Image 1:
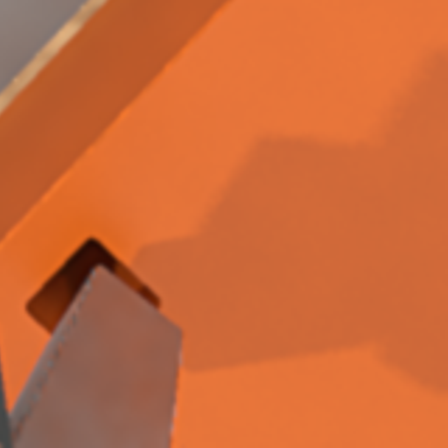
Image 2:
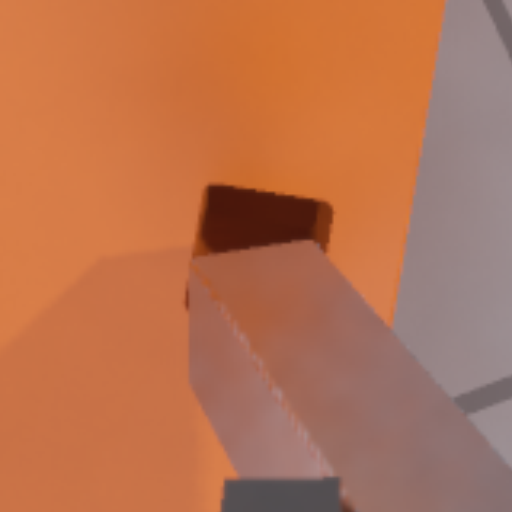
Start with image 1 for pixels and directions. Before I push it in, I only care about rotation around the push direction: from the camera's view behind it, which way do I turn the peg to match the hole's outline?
Clockwise
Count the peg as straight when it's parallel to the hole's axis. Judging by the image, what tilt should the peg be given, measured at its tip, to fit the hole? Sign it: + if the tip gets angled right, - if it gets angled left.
-10°
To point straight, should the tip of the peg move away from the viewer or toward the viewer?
toward
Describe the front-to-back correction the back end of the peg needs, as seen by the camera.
Leaning away from the camera
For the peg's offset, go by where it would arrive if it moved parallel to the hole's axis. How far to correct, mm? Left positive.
0.8 mm
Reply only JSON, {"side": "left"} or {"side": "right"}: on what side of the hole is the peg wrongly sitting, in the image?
{"side": "right"}
